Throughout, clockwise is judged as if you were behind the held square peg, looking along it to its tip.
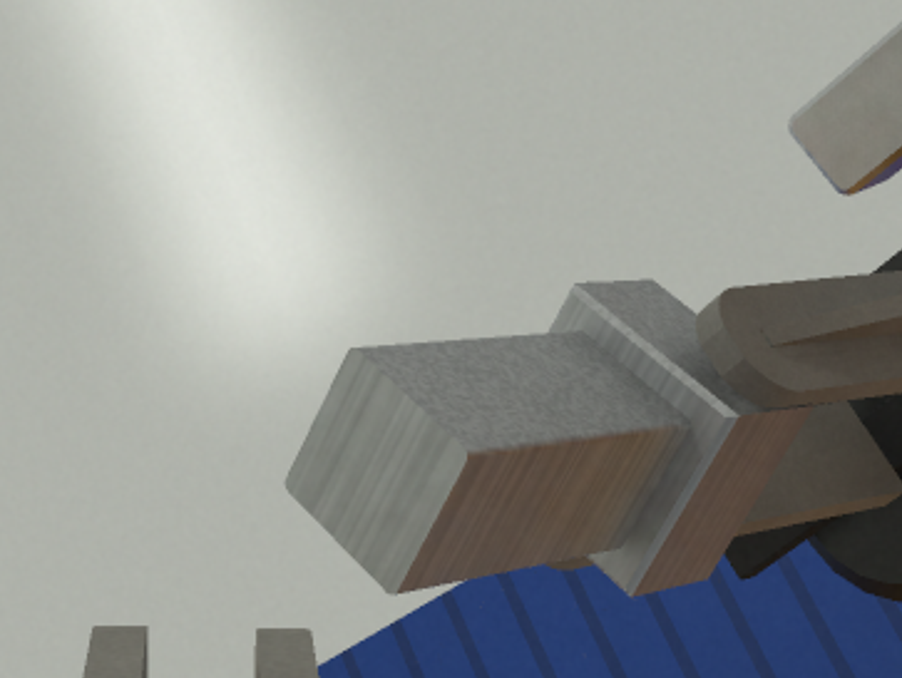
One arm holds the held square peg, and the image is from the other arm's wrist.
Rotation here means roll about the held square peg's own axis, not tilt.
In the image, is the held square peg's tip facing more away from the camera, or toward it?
Toward

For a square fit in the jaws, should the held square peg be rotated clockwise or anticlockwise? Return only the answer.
Anticlockwise
